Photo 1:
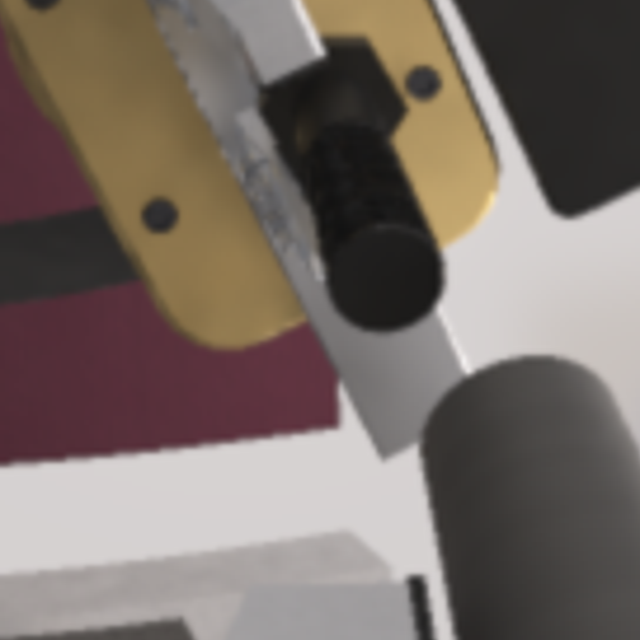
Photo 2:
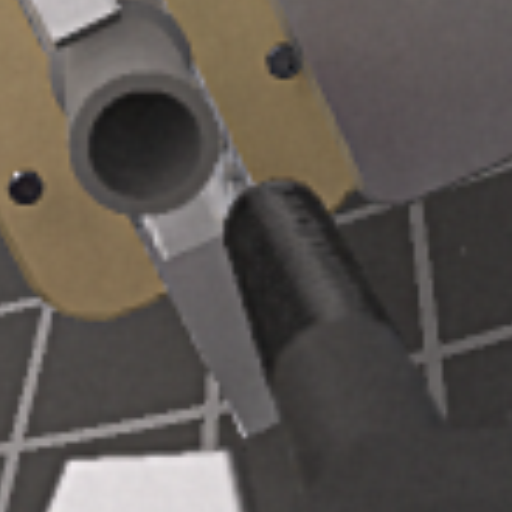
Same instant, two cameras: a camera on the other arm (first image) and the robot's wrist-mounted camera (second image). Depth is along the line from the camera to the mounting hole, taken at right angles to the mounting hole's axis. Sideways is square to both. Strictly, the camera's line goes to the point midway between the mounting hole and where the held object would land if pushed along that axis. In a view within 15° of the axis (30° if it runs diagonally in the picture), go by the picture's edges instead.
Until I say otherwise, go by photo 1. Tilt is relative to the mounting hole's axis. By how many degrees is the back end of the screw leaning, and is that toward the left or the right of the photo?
3°, toward the left.

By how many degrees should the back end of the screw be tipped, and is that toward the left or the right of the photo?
3°, toward the right.

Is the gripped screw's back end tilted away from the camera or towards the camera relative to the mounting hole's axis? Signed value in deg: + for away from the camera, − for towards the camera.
2

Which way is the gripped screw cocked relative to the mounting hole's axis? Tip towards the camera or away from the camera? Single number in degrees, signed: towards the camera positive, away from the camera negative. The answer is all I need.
2

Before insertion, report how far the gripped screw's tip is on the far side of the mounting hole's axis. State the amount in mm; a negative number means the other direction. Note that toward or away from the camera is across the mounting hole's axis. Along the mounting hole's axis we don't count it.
-8.0

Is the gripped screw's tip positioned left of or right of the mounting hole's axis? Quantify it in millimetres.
5.2 mm left

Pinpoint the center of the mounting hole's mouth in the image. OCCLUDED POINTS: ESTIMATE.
x=521, y=440

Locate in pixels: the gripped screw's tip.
x=387, y=281

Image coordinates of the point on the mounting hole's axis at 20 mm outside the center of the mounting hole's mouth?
x=469, y=286

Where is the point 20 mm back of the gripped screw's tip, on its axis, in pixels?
x=354, y=175

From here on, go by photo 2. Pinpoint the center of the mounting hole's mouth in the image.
x=145, y=145

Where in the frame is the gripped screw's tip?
x=274, y=227

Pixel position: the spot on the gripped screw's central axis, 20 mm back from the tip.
x=332, y=359

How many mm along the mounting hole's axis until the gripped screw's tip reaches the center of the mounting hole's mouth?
9.3 mm

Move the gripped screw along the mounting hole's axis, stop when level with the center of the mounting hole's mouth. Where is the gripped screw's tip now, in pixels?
x=252, y=188

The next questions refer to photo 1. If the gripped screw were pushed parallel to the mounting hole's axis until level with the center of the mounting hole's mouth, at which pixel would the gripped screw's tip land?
x=403, y=357
